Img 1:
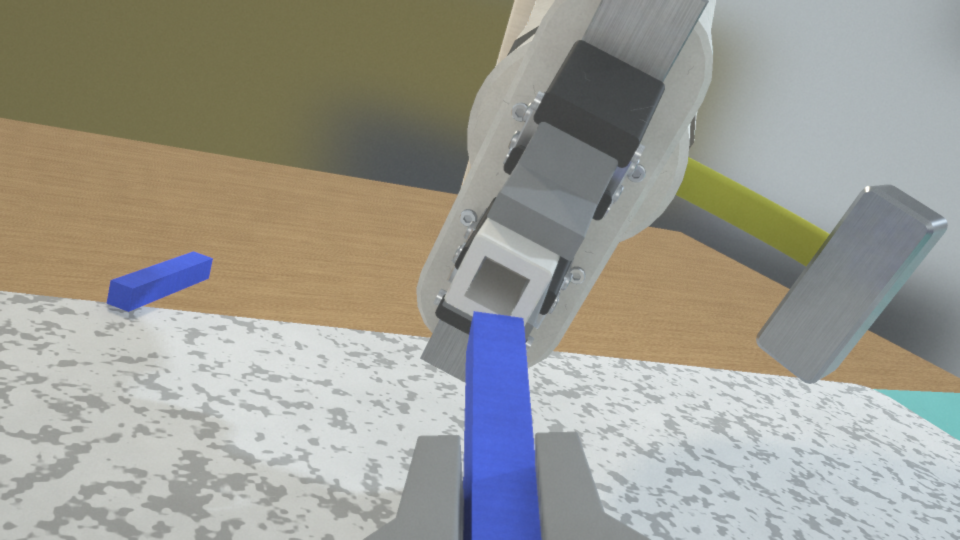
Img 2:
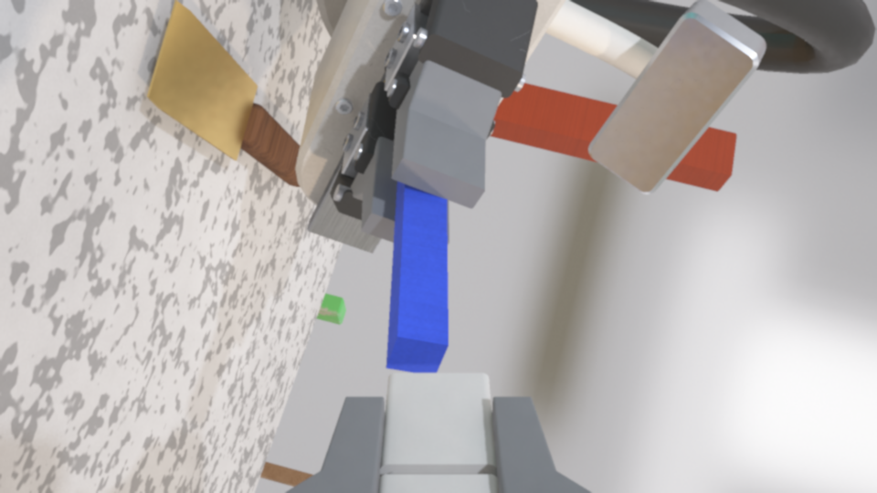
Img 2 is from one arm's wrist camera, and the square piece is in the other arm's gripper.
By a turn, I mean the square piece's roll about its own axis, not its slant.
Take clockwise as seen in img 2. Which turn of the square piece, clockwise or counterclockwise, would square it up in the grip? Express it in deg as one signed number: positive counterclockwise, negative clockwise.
-11
